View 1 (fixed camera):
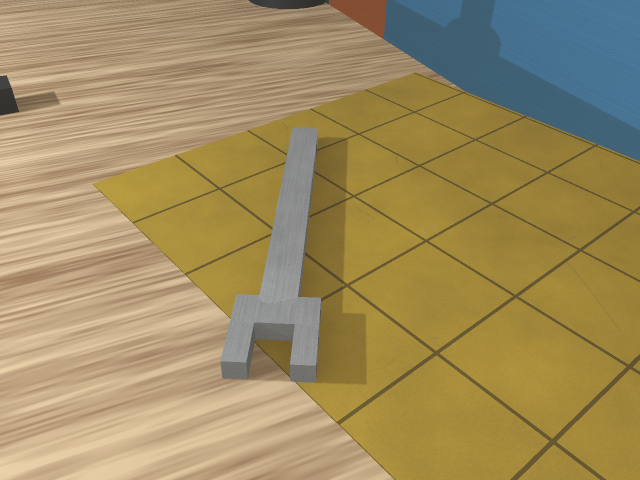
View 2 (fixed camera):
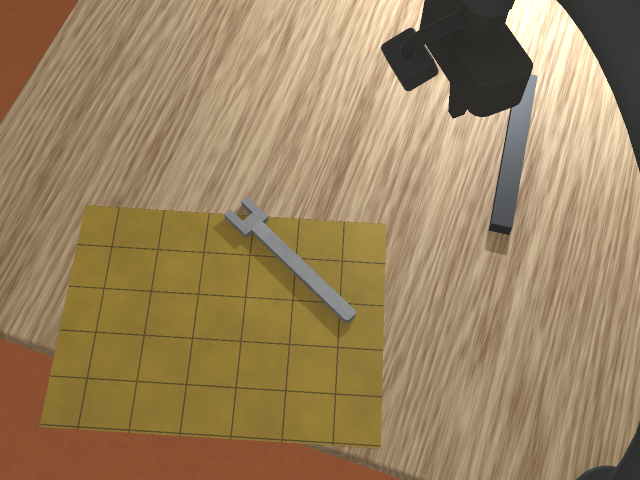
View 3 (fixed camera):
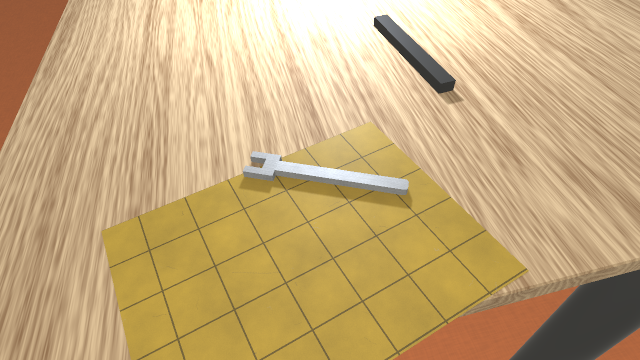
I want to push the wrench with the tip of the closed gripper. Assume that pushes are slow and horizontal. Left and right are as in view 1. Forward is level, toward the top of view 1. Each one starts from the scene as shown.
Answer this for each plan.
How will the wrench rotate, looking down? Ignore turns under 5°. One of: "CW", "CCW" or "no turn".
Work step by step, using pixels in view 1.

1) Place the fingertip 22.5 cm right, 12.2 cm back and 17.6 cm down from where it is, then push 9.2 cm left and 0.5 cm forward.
Center of mass: (290, 233)
Path: (387, 298) to (181, 289)
Looking along the push, its line passes 4.6 cm left of the center of mass.
Pushing on the left turns it clockwise.
Answer: CW

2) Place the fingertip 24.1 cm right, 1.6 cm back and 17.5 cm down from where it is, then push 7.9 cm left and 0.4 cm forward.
Center of mass: (290, 233)
Path: (399, 174) to (263, 169)
Looking along the push, its line passes 6.1 cm right of the center of mass.
Pushing on the right turns it counterclockwise.
Answer: CCW

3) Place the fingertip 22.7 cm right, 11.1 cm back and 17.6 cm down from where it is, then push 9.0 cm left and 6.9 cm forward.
Center of mass: (290, 233)
Path: (390, 283) to (213, 199)
Looking along the push, its line passes 0.1 cm left of the center of mass.
The fingertip meets that side 34° from head-on, so it slides along it, and the force ends up left of the center of mass.
That turns it clockwise.
Answer: CW

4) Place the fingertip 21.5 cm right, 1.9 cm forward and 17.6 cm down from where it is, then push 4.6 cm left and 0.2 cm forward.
Center of mass: (290, 233)
Path: (351, 147) to (277, 144)
Looking along the push, its line passes 9.5 cm right of the center of mass.
Pushing on the right turns it counterclockwise.
Answer: CCW

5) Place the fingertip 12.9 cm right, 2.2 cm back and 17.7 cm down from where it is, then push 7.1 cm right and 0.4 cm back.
Center of mass: (290, 233)
Path: (204, 180) to (329, 185)
Looking along the push, its line passes 4.8 cm left of the center of mass.
Pushing on the left turns it clockwise.
Answer: CW
